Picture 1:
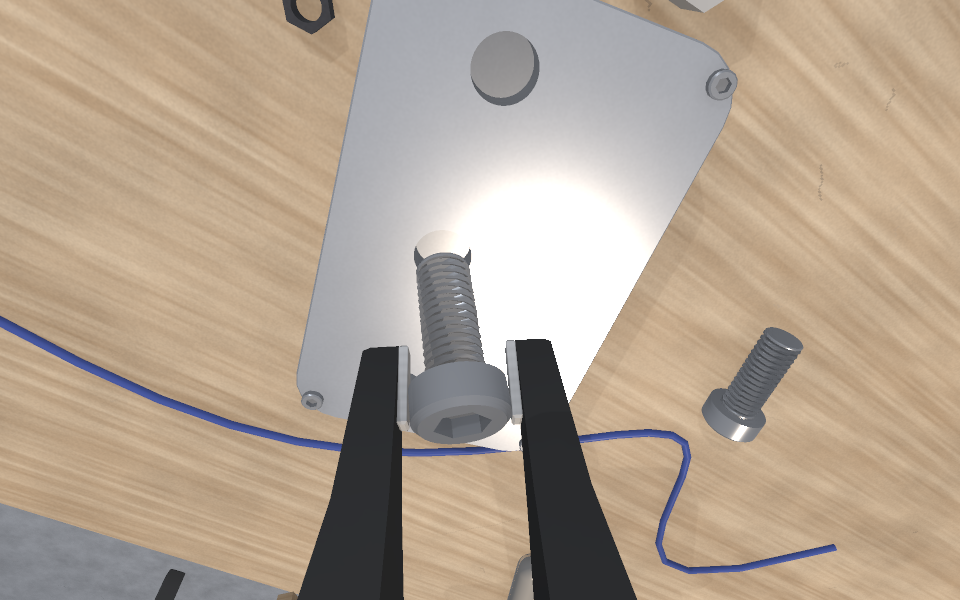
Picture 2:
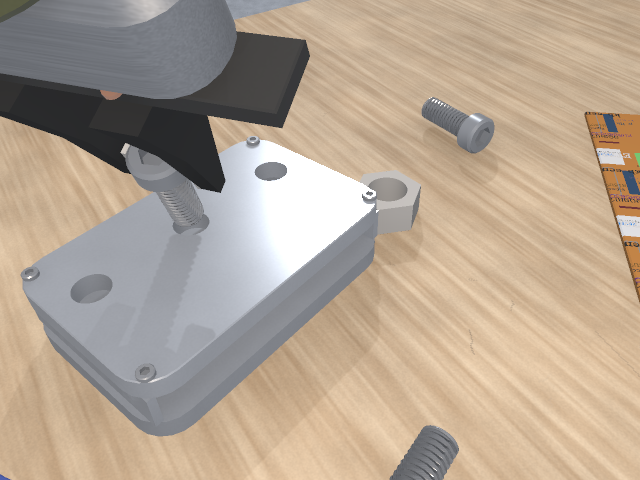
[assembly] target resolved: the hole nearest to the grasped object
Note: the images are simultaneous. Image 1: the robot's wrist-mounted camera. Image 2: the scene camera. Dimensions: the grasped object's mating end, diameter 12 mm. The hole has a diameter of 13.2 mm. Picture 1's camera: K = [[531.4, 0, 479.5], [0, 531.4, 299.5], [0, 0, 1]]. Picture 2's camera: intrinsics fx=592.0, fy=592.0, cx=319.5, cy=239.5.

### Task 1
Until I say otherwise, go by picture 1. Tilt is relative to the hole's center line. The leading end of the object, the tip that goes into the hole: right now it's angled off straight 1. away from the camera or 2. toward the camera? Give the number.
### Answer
2
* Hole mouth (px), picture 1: (442, 256)
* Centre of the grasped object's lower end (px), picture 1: (442, 269)
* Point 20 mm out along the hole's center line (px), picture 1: (441, 303)
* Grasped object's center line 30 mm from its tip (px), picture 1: (458, 390)
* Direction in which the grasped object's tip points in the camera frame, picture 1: [-0.14, -0.79, 0.60]
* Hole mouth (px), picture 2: (191, 223)
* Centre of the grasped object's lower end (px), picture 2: (188, 213)
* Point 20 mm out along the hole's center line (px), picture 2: (180, 178)
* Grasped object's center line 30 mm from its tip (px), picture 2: (162, 165)
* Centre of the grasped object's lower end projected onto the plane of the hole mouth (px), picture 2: (190, 224)
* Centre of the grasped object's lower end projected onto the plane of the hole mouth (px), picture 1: (442, 258)
